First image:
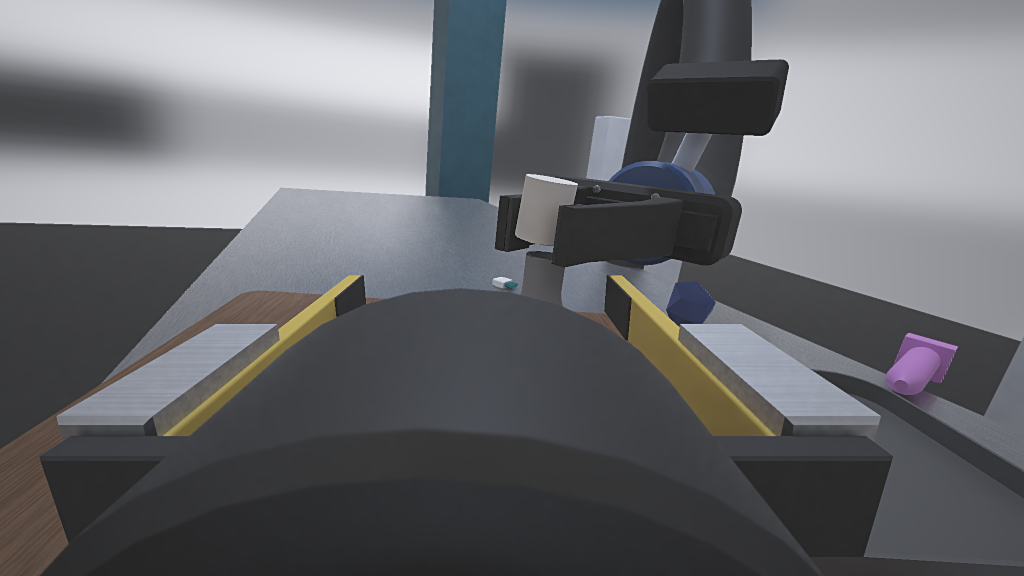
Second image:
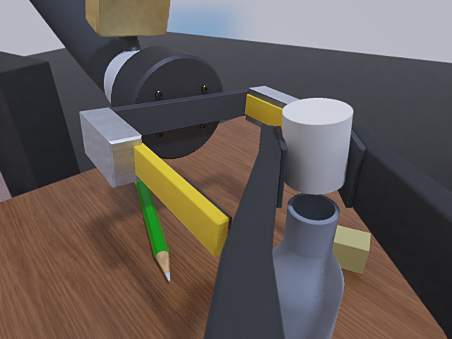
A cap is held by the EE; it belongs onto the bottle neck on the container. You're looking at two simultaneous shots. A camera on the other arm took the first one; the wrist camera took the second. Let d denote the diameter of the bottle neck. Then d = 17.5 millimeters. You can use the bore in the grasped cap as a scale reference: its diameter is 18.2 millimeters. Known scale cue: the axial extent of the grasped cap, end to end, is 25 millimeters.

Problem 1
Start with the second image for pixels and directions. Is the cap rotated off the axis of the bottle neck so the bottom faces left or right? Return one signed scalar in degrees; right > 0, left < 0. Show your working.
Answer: Bottom at [313, 177]
20 mm back along its center line: [316, 123]
If it were straight, that would be at [321, 123]
The difference has a component of 5.3 px left
At about 3.3 px/mm, that's 5.3 / 3.3 = 1.6 mm
Its top leans asin(1.6 / 20) = 5° that way, so its bottom points right
=> 5

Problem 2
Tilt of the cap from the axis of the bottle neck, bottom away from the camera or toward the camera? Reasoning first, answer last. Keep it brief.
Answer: Bottom at [313, 177]
20 mm back along its center line: [316, 123]
If it were straight, that would be at [321, 123]
The difference has a component of 0.8 px toward the camera
At about 1.27 px/mm, that's 0.8 / 1.27 = 0.6 mm
Its top leans asin(0.6 / 20) = 2° that way, so its bottom points away from the camera
=> Away

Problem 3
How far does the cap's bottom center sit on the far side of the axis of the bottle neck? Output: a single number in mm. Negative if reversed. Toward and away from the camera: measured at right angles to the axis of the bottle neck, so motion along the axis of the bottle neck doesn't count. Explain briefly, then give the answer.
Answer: The second image: bottom at [313, 177], bottle neck at [313, 206]
The first image: bottom at [539, 238], bottle neck at [546, 255]
Let g be the gap along the axis, d the offset away from the second image's camera, and s the offset to the right in the second image
s ≈ -1.6 mm
In the second image it looks 10.0 mm out along the axis: 0.8 g + 0.6 d + 0.01 s = 10.0
In the first image it looks 6.3 mm out along the axis: 0.98 g - 0.15 d + 0.16 s = 6.3
Solving: g = 7.7 mm, d = 6.5 mm
=> 6.5
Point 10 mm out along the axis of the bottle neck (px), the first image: [549, 232]
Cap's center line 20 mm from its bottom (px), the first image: [549, 190]
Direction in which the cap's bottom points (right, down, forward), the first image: [-0.17, 0.93, 0.34]
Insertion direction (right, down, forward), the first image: [-0.10, 0.95, 0.30]
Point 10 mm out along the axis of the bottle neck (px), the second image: [317, 182]
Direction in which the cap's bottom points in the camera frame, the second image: [0.10, 0.84, 0.53]
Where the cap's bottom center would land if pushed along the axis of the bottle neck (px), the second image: [310, 195]
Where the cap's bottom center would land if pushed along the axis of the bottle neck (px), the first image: [537, 256]

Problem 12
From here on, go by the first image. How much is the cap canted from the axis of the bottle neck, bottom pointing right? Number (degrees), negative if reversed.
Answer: -4

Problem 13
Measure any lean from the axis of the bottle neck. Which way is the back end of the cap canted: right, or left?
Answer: It's canted right.
